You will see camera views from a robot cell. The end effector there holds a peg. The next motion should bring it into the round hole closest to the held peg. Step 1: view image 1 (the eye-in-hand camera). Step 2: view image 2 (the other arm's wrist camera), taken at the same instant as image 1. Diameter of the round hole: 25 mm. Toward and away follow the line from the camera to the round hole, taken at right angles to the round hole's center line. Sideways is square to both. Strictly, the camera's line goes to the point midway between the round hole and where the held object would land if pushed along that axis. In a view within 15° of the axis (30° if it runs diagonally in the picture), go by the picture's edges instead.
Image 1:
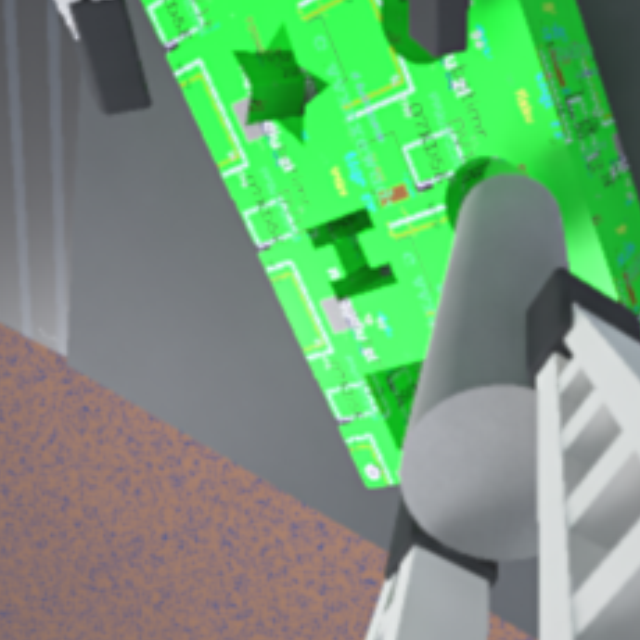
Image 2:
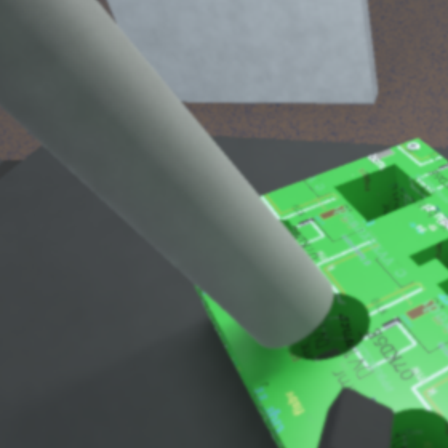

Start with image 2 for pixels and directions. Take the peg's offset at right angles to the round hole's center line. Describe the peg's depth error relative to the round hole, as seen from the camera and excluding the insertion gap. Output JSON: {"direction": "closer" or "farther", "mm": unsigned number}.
{"direction": "farther", "mm": 3.6}
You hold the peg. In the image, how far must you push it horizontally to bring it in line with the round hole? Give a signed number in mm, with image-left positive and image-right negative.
-7.0 mm
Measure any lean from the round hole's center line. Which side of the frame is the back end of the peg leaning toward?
Left
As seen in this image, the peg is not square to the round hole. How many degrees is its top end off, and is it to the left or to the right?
21 degrees, to the left
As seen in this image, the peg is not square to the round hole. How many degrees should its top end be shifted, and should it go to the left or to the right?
21 degrees, to the right
